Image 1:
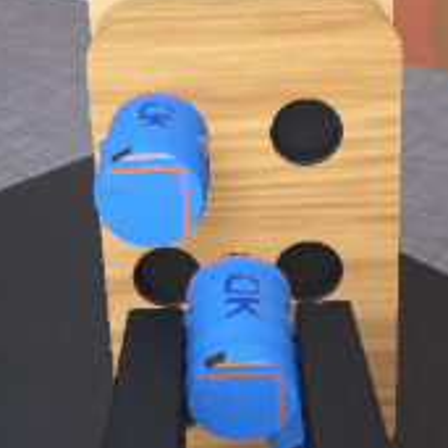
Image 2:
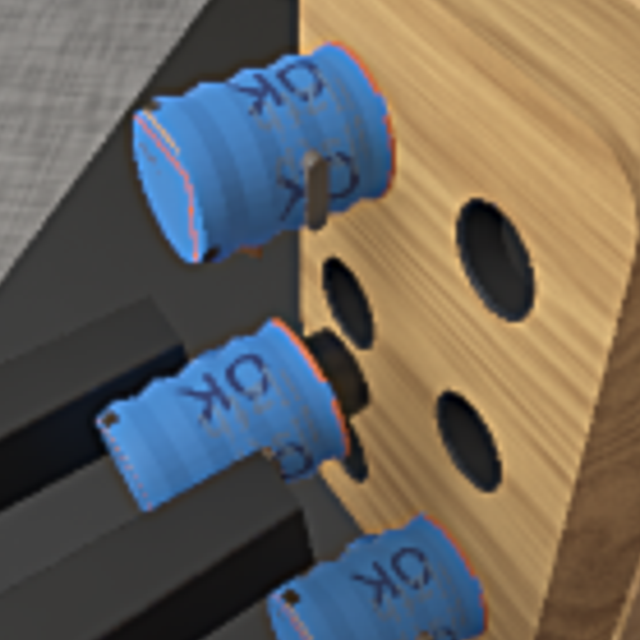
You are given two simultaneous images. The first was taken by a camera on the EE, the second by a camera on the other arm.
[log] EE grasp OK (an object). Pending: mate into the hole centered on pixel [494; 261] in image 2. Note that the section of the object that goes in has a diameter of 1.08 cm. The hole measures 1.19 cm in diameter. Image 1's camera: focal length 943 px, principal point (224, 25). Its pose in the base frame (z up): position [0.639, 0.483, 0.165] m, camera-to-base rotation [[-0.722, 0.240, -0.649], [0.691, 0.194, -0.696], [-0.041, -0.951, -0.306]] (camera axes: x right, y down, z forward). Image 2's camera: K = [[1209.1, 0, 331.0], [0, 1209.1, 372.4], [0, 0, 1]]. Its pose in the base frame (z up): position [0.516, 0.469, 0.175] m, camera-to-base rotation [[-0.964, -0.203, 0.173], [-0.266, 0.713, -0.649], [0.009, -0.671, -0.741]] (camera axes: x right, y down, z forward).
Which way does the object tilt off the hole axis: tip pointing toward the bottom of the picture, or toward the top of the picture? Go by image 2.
up

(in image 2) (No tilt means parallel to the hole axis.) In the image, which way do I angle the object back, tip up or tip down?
Tip down

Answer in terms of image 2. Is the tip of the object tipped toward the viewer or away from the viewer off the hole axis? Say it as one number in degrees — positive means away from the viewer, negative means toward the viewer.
-6

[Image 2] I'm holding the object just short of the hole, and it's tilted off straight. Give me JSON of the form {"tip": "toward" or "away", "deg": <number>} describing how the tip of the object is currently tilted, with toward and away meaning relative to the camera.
{"tip": "toward", "deg": 6}

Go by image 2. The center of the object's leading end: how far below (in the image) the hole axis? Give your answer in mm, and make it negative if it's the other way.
4.1

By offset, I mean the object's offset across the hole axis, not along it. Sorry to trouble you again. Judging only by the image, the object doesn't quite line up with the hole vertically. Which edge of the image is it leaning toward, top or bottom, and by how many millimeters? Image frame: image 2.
Bottom, 4.1 mm

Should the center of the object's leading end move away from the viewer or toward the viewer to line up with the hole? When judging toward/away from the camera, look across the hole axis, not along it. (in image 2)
toward

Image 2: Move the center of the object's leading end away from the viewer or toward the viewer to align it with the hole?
toward
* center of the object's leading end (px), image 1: (237, 276)
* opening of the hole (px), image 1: (306, 132)
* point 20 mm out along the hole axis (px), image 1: (317, 185)
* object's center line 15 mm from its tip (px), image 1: (240, 337)
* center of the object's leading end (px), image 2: (346, 367)
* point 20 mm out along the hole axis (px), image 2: (320, 335)
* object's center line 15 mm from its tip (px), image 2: (235, 428)
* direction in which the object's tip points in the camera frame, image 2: [0.85, -0.47, 0.25]
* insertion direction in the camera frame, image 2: [0.86, -0.38, 0.35]
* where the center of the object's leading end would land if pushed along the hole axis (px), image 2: (406, 340)
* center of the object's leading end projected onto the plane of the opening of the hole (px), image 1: (236, 250)

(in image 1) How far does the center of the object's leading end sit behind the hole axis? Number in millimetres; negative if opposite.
22.2

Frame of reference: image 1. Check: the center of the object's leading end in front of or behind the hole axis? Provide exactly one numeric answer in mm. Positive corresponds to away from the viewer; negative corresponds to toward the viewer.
22.2
